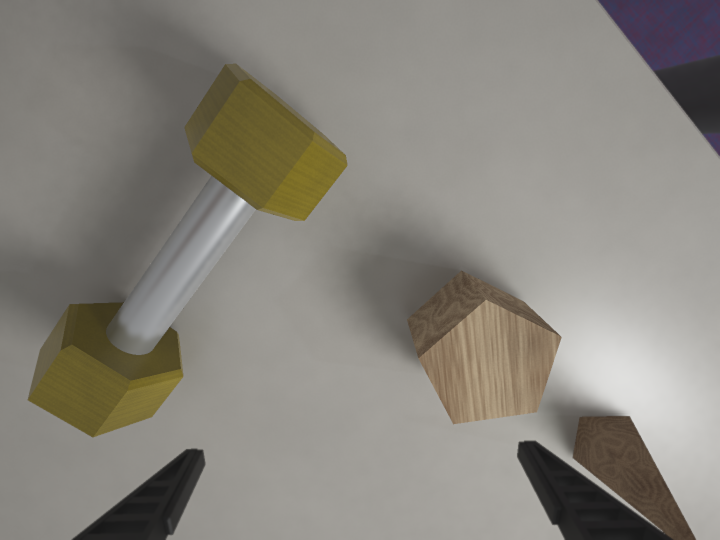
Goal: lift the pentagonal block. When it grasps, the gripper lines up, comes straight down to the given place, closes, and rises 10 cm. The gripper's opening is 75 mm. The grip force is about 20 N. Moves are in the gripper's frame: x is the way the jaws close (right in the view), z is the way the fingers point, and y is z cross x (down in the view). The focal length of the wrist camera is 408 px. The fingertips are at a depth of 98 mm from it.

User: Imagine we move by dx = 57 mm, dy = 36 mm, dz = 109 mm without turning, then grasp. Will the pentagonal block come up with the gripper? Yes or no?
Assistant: Yes
